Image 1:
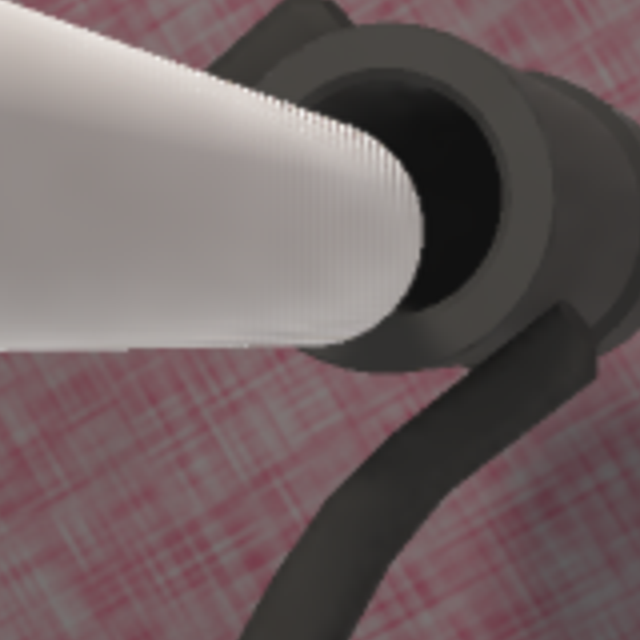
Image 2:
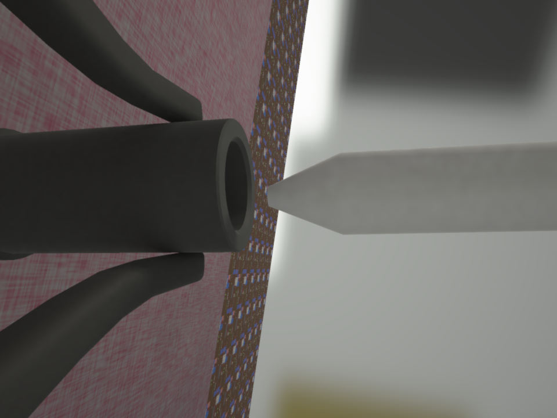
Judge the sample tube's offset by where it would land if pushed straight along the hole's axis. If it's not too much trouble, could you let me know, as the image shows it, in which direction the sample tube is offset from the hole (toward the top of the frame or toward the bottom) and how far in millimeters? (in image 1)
Toward the bottom of the frame, 3.5 mm
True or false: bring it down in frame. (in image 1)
False
